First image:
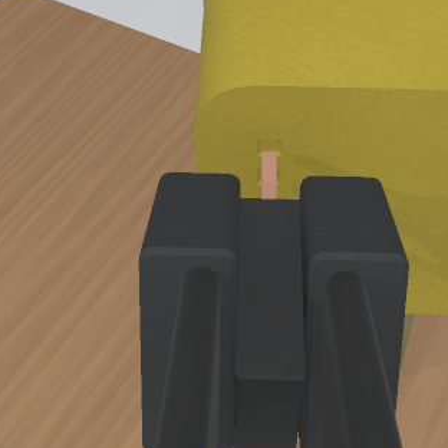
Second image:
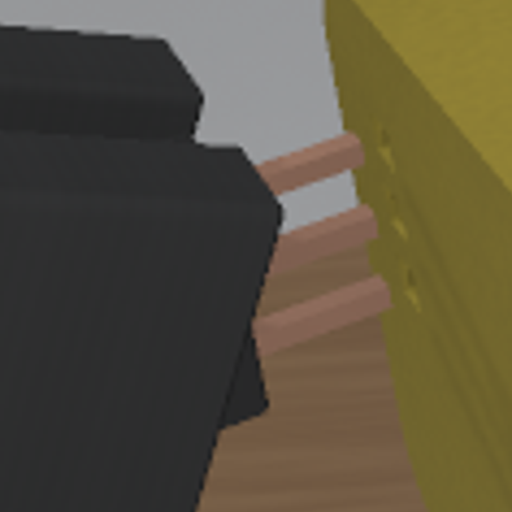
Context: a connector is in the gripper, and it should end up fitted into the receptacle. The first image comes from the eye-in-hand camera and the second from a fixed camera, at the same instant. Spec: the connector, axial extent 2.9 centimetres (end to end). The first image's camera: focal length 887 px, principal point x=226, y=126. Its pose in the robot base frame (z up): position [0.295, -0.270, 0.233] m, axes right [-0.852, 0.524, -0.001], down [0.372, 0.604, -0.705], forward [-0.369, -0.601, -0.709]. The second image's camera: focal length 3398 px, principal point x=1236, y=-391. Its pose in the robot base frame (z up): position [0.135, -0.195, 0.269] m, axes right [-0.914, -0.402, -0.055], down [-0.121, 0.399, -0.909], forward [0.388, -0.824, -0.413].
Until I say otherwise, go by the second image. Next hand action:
It's lined up and straight, so guide it straight in.
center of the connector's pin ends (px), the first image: x=267, y=186
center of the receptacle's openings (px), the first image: x=268, y=177
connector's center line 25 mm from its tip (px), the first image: x=267, y=381
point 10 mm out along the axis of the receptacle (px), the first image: x=268, y=245
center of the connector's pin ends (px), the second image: x=372, y=220
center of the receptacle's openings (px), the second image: x=395, y=212
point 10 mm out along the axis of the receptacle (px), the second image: x=231, y=272
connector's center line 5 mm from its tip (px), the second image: x=290, y=249
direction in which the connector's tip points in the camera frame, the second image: [0.84, -0.26, 0.47]
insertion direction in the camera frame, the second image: [0.84, -0.27, 0.47]
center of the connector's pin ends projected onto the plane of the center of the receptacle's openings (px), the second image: x=395, y=212
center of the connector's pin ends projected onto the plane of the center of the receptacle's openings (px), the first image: x=267, y=177
